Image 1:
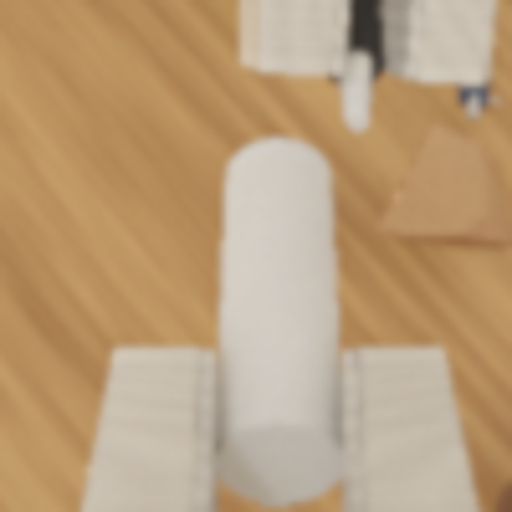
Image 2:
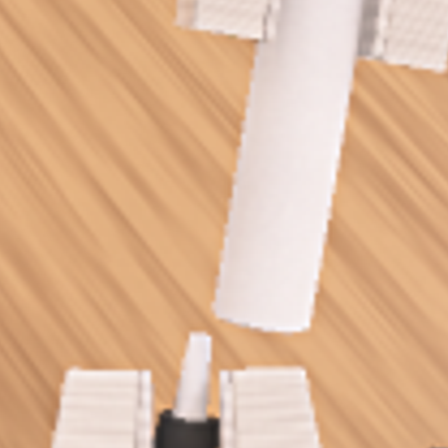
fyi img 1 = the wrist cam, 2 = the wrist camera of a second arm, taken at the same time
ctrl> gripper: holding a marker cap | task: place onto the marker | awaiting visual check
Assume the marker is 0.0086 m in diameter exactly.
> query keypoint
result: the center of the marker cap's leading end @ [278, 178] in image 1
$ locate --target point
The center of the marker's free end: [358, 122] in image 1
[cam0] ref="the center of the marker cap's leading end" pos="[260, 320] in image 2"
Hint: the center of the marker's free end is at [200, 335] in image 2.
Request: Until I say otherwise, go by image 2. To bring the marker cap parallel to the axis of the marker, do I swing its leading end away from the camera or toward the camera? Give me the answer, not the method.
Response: Toward

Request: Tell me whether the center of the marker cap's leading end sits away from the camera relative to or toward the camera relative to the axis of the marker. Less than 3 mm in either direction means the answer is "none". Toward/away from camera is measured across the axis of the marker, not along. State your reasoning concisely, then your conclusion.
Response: Image 2: leading end at [260, 320], marker at [200, 335]
Image 1: leading end at [278, 178], marker at [358, 122]
Let g be the gap along the axis, d the offset away from image 2's camera, and s the offset to the right in image 2
s ≈ 7.2 mm
In image 2 it looks 2.9 mm out along the axis: 0.99 g + 0.1 d = 2.9
In image 1 it looks 6.2 mm out along the axis: 0.7 g + 0.67 d - 0.24 s = 6.2
Solving: g = 1.9 mm, d = 9.8 mm
Answer: Away
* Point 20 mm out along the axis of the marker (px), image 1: [365, 251]
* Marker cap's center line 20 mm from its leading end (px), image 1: [279, 292]
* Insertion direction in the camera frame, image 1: [-0.02, -0.66, 0.75]
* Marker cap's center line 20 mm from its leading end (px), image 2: [286, 168]
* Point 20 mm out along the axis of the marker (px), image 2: [222, 171]
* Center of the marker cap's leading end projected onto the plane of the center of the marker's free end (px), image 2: [258, 335]
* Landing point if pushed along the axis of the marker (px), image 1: [278, 167]
